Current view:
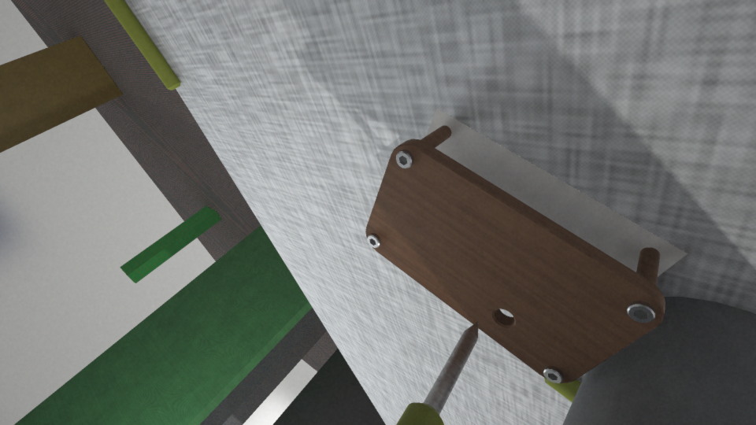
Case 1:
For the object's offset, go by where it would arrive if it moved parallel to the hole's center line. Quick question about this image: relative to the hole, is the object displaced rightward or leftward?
It's displaced leftward.

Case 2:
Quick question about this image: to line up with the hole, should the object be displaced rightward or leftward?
It should be displaced rightward.

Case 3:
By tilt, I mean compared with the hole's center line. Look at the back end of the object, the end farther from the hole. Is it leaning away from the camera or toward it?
Toward it

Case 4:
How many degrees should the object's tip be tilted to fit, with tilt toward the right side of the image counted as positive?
2°

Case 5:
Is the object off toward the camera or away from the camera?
away from the camera

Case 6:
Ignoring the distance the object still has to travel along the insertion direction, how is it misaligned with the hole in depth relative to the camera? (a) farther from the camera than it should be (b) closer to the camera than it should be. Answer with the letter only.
a
